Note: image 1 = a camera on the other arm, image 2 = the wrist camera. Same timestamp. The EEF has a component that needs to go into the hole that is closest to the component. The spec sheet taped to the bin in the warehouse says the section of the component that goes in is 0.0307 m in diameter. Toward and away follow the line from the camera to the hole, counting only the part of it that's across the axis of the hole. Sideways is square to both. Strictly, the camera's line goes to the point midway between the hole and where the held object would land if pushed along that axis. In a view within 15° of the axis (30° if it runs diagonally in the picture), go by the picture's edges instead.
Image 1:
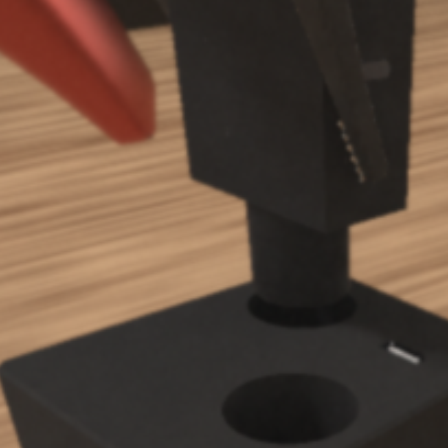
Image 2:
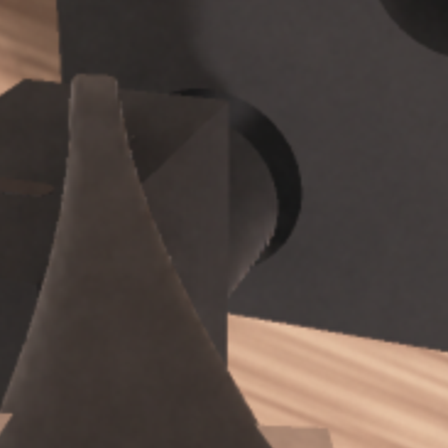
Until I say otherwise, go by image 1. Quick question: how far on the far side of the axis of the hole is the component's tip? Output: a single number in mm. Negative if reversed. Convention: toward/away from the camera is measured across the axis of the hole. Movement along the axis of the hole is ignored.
0
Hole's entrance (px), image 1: (302,304)
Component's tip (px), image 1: (301,288)
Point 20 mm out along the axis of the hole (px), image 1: (300,244)
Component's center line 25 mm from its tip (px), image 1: (298,210)
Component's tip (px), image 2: (196,194)
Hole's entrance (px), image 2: (207,182)
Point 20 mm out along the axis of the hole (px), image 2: (165,227)
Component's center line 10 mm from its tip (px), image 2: (175,216)
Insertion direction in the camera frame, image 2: [0.41, -0.43, 0.80]
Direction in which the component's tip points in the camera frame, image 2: [0.41, -0.43, 0.80]
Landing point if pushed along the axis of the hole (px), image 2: (207,182)
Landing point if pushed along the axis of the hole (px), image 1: (302,304)
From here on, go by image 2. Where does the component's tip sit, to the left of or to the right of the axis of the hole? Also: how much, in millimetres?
0 mm
